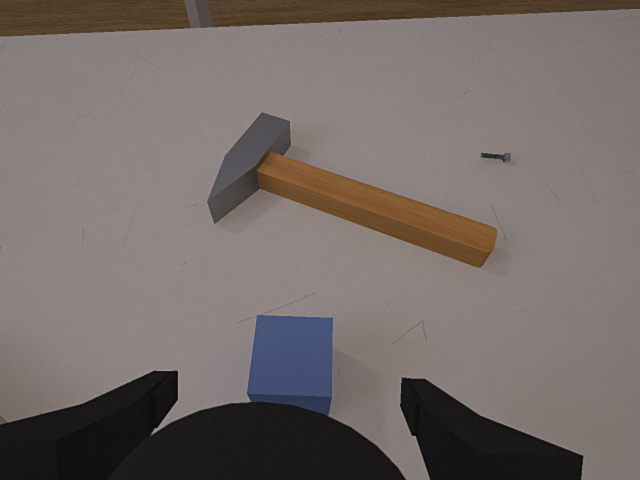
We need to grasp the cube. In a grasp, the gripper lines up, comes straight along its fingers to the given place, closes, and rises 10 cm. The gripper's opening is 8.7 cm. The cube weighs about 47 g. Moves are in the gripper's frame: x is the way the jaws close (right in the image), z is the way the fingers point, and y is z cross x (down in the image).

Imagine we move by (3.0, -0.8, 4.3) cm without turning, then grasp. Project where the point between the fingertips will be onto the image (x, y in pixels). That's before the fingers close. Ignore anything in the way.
(356, 336)

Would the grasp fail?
Yes.
